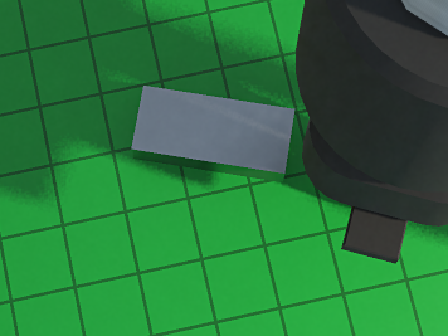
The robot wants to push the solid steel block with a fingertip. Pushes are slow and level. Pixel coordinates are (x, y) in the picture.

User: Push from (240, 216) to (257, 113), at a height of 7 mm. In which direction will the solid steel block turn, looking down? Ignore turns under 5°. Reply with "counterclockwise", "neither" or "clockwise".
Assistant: counterclockwise
